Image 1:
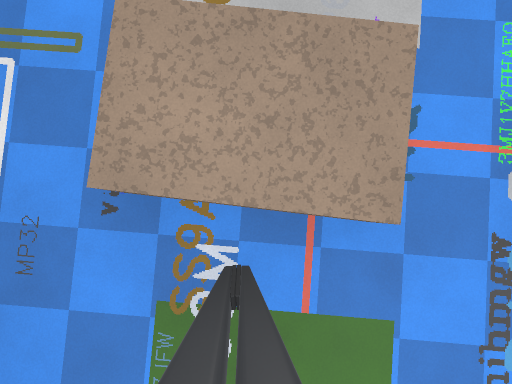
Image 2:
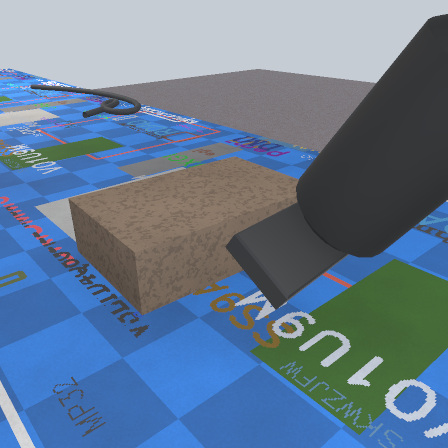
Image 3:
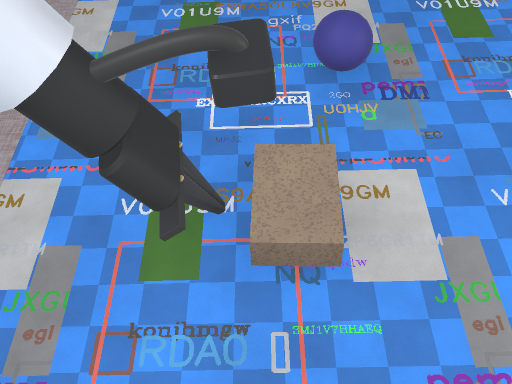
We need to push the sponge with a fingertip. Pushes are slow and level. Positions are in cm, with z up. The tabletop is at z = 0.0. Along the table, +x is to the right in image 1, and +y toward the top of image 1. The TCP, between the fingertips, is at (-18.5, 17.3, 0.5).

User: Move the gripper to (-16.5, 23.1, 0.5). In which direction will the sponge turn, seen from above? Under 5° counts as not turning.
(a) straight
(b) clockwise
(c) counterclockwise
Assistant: c
